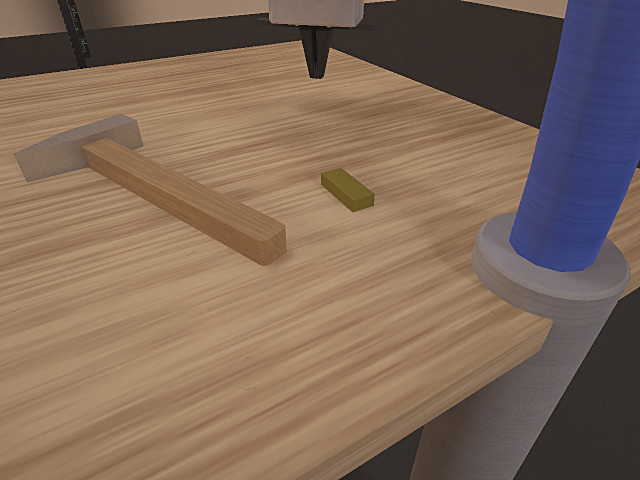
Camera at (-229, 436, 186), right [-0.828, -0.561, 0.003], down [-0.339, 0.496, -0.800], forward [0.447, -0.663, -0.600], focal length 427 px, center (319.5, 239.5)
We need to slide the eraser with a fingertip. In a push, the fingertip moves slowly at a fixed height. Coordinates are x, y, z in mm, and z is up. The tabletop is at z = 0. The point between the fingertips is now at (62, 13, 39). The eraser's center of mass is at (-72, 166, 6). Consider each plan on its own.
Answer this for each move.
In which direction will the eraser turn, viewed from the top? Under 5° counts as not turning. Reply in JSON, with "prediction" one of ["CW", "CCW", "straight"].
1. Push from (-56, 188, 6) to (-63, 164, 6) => {"prediction": "CW"}
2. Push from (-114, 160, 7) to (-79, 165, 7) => {"prediction": "CW"}
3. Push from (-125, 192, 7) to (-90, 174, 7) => {"prediction": "straight"}
